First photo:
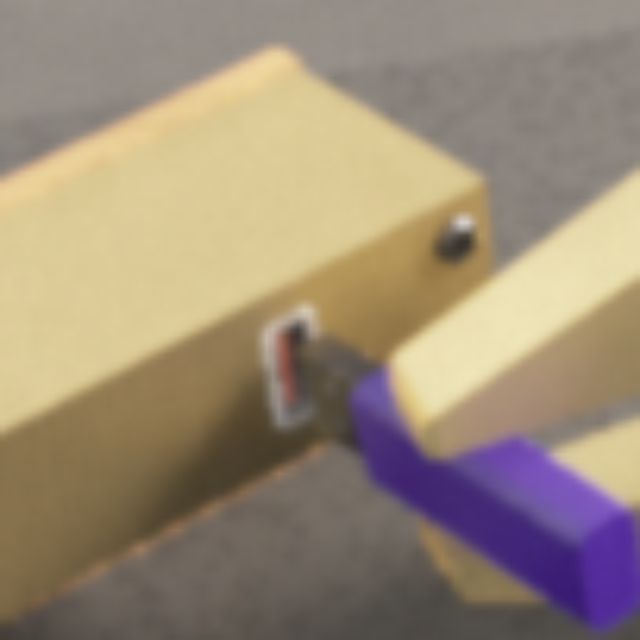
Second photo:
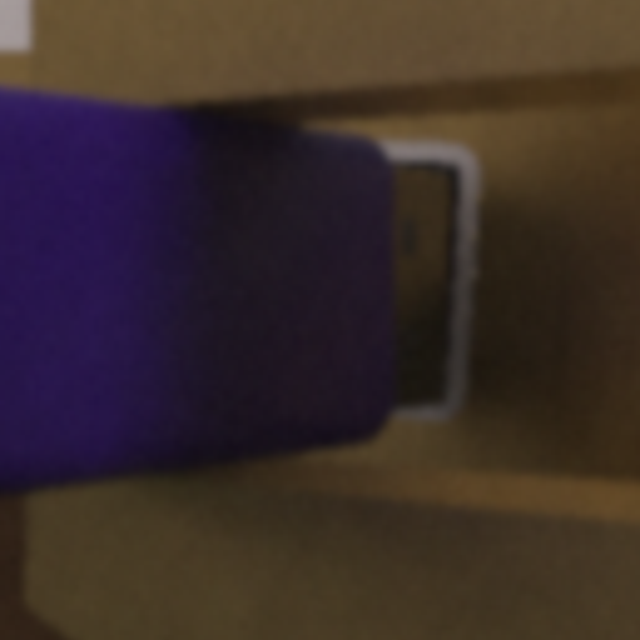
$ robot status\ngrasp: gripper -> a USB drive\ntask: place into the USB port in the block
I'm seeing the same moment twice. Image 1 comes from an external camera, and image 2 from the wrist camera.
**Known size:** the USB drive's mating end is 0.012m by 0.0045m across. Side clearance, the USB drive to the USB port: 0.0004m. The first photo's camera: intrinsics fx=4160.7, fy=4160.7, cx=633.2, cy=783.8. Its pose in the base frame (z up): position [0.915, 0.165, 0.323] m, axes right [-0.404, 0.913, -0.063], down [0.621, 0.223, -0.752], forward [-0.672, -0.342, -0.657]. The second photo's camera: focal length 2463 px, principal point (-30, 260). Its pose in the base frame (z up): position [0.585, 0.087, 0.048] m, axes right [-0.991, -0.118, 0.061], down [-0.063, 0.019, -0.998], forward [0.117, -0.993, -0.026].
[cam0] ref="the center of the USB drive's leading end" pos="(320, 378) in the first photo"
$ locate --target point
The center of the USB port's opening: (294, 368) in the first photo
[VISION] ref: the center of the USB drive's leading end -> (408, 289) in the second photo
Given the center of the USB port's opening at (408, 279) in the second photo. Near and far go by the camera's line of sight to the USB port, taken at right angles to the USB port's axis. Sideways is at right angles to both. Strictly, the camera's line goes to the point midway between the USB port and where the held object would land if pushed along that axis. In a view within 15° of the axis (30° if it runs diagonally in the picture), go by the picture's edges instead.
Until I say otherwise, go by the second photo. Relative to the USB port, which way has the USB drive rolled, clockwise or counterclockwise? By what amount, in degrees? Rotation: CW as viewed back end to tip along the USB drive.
counterclockwise, 4°
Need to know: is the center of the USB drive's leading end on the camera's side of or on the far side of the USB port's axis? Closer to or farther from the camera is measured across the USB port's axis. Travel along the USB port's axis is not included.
camera's side
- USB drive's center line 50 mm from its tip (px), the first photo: (604, 564)
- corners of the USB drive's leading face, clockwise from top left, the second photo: (368, 174), (449, 172), (448, 406), (367, 403)
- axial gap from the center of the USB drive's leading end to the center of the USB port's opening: 3 mm
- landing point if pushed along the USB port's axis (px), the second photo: (430, 289)
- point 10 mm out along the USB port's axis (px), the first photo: (347, 404)
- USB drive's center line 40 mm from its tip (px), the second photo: (23, 291)
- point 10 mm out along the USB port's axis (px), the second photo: (333, 279)
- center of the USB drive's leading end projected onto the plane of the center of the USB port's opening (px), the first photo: (304, 367)
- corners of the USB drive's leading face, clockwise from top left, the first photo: (297, 346), (327, 327), (344, 409), (314, 427)
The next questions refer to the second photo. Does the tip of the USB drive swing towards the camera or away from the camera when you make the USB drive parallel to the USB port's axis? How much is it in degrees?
0°
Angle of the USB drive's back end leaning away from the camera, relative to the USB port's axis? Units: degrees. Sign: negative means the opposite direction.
0
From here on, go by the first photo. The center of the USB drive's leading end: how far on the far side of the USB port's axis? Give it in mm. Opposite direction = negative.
1
